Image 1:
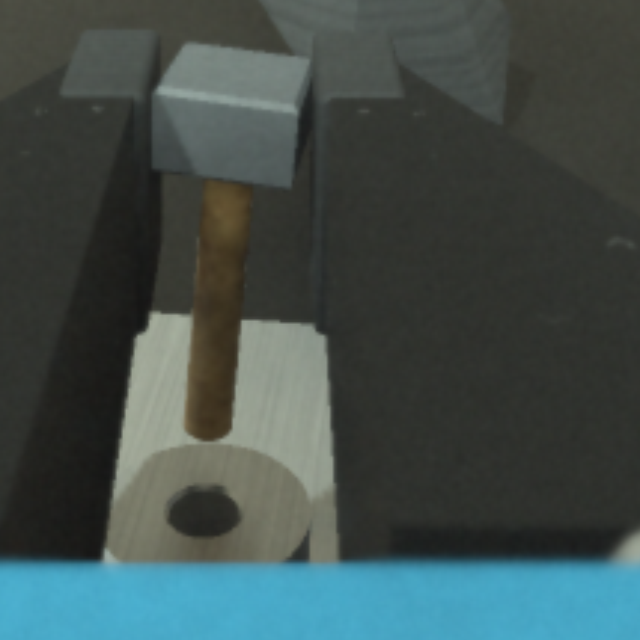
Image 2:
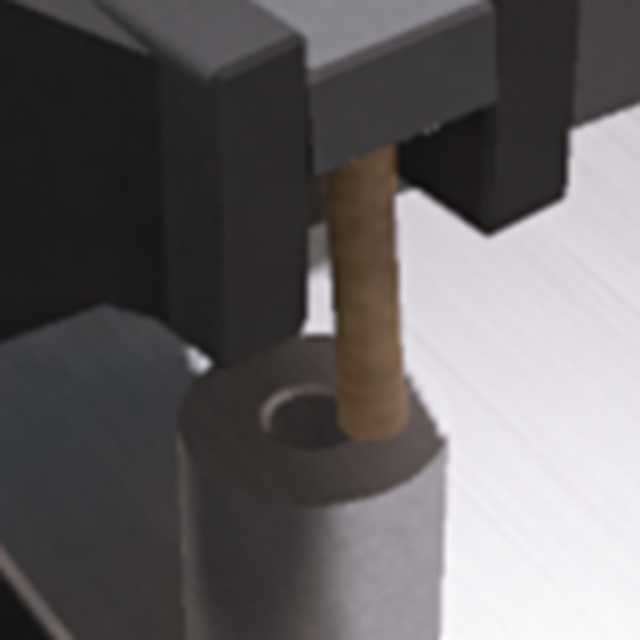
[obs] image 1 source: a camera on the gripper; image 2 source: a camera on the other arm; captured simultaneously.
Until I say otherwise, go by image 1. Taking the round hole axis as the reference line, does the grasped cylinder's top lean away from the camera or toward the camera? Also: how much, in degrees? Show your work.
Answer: If it were straight, the grasped cylinder would be seen about 55° from end-on
It's seen about 56° from end-on
Its top leans 56 - 55 = 1° away from the camera, so its lower end points toward the camera
Final answer: Away, 1 degree
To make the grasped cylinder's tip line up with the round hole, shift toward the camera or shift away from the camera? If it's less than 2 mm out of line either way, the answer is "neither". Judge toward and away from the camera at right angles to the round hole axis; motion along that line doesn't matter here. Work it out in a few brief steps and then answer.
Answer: Image 1: lower end at (207,429), round hole at (204,510)
Image 2: lower end at (373,422), round hole at (313,417)
Let g be the gap along the axis, d the offset away from image 1's camera, and s the offset to the right in image 1
s ≈ 0.2 mm
In image 1 it looks 6.4 mm out along the axis: 0.79 g + 0.61 d = 6.4
In image 2 it looks -0.4 mm out along the axis: 0.77 g - 0.48 d - 0.42 s = -0.4
Solving: g = 3.4 mm, d = 6.1 mm
Final answer: Toward
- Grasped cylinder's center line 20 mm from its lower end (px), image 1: (225,221)
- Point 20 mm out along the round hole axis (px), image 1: (204,295)
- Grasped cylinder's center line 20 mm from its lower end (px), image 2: (358,177)
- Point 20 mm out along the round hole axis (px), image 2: (312,167)
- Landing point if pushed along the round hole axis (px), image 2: (372,463)
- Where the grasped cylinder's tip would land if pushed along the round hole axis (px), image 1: (207,463)
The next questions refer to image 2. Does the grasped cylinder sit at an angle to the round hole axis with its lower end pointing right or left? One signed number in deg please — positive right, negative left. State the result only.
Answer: +3
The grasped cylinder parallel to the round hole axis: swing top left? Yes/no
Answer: No
